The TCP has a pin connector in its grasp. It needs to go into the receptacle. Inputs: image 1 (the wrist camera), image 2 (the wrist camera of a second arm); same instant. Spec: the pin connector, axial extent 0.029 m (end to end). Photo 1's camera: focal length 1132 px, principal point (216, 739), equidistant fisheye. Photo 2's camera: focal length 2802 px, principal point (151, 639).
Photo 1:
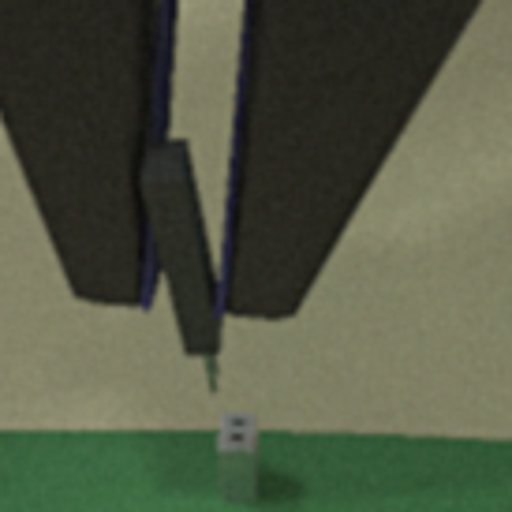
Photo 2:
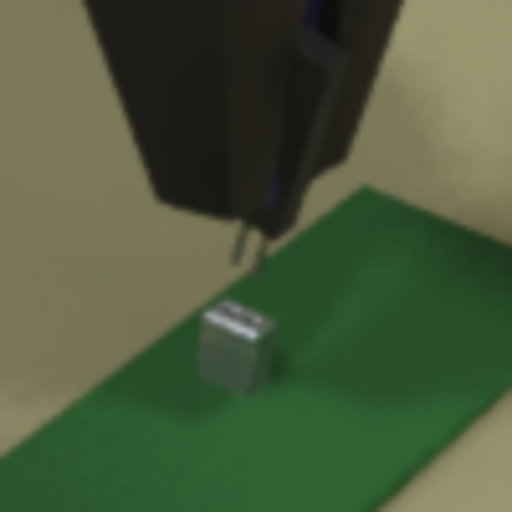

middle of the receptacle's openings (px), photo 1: (238, 429)
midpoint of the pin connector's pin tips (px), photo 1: (215, 381)
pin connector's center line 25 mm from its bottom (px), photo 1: (172, 192)
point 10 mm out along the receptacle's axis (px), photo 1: (236, 353)
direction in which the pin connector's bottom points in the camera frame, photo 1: [0.15, 0.42, 0.89]
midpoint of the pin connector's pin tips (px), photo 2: (244, 269)
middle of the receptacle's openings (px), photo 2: (240, 315)
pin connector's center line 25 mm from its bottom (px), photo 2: (304, 76)
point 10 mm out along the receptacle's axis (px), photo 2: (252, 231)
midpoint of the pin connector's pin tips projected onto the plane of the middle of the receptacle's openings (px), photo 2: (236, 327)
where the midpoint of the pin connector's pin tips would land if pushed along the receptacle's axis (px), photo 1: (217, 433)
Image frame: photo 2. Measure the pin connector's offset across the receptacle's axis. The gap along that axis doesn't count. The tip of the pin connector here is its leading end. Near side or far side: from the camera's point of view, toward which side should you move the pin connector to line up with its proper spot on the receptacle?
Far side
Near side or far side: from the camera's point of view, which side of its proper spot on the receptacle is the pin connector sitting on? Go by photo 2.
Near side
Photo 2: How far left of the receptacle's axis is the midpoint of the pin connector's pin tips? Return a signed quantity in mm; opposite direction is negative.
0
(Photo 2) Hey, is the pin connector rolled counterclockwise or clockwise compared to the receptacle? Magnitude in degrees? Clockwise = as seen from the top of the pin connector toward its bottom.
Unclear from this view: probably between 7° clockwise and 30° counterclockwise. A closer look or another angle would help.
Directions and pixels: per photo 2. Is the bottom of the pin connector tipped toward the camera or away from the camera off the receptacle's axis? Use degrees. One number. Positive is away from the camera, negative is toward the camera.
11
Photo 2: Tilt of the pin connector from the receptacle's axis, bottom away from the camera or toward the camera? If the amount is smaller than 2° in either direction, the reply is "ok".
away
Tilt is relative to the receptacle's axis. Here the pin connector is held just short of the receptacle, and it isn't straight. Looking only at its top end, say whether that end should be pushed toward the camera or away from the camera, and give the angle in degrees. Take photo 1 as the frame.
Away from the camera, 11°
